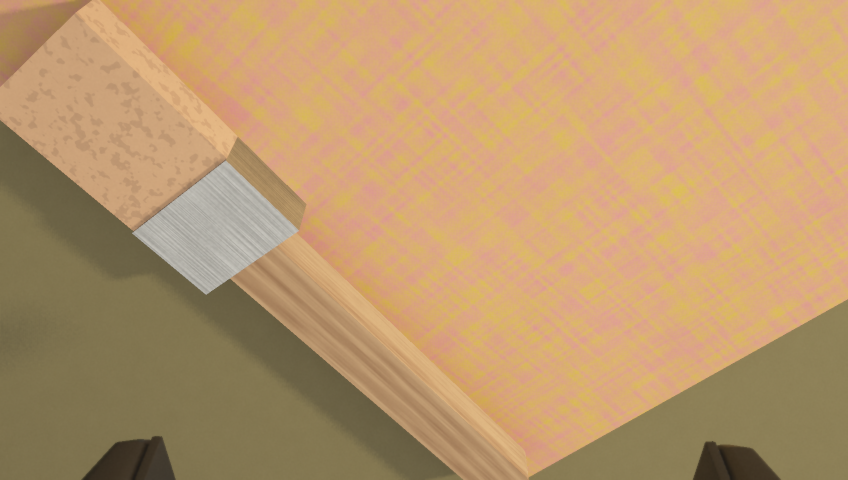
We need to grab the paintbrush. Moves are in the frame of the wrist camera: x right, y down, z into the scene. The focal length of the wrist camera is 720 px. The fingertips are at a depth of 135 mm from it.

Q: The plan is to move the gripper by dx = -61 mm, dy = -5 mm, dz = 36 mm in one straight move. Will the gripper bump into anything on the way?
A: No

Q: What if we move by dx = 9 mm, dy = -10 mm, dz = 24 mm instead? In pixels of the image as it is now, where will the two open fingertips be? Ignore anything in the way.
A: (248, 379) and (695, 383)
